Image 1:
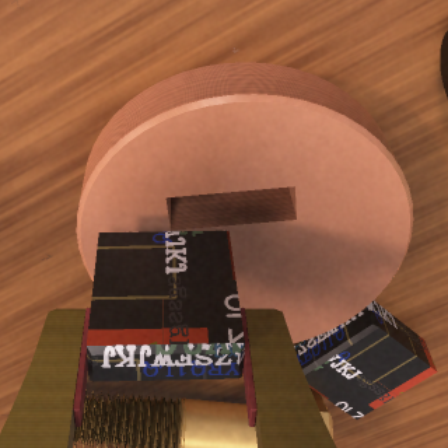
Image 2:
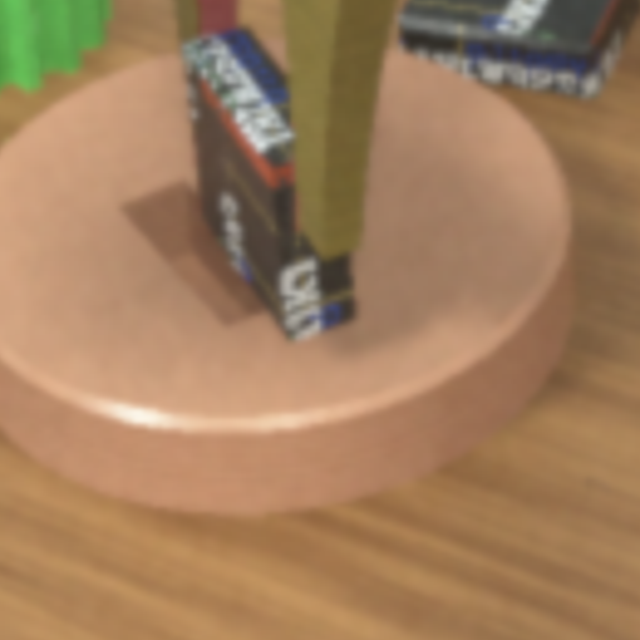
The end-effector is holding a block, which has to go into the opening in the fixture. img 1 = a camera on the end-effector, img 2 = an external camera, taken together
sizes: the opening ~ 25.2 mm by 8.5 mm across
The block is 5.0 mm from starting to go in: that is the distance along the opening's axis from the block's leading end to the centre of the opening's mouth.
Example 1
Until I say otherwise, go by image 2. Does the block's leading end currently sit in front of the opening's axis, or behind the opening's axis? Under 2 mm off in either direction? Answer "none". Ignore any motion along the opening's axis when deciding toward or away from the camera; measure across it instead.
In front

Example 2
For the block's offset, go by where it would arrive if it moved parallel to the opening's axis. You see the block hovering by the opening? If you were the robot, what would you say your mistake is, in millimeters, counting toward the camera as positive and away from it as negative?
+11 mm

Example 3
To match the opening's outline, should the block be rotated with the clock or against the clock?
against
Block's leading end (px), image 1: (164, 243)
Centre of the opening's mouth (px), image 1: (231, 208)
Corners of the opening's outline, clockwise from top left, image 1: (165, 197), (295, 186), (296, 219), (170, 230)
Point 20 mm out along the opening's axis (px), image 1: (243, 302)
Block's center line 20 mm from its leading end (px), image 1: (165, 346)
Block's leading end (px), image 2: (278, 272)
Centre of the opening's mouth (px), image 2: (204, 251)
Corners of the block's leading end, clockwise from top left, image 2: (212, 224), (263, 207), (347, 323), (293, 341)
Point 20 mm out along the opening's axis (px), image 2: (189, 98)
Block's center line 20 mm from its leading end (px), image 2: (261, 113)
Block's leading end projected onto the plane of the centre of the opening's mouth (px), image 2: (281, 311)
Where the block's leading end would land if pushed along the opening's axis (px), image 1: (164, 222)

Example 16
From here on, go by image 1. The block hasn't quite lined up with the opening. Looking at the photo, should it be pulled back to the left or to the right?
It should be pulled back to the right.
